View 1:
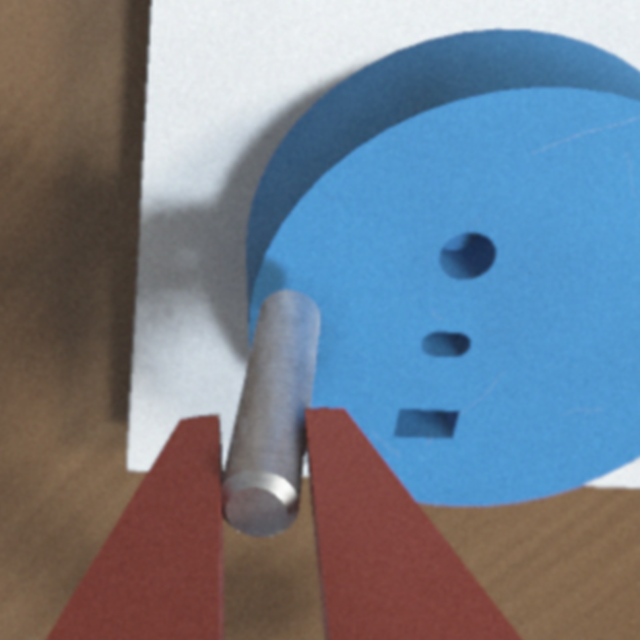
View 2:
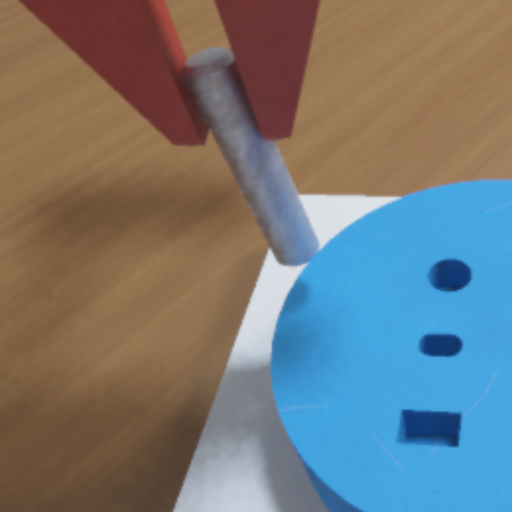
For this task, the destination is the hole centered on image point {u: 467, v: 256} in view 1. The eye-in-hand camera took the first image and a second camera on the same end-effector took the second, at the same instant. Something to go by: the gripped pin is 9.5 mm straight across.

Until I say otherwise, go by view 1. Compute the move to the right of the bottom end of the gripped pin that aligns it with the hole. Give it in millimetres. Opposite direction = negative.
+30
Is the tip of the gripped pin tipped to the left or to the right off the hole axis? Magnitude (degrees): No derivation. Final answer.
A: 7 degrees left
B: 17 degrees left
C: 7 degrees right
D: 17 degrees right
C
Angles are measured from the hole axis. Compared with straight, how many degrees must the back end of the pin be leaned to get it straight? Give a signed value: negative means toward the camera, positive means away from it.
+9°
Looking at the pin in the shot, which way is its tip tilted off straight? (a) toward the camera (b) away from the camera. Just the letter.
b
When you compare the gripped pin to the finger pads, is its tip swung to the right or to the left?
Right
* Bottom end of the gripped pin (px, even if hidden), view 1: (290, 312)
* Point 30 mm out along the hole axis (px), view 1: (518, 383)
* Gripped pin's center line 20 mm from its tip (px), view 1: (277, 390)
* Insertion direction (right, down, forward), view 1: [-0.06, -0.46, 0.89]
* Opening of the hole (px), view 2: (449, 275)
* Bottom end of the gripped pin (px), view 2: (299, 255)
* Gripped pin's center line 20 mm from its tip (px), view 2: (261, 173)
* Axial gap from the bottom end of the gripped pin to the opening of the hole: 10 mm
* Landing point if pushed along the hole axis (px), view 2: (310, 288)
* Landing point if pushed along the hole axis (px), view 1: (286, 272)
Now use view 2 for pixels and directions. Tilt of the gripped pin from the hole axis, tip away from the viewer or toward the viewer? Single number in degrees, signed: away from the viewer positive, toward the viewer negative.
-9
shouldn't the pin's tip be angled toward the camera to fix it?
no
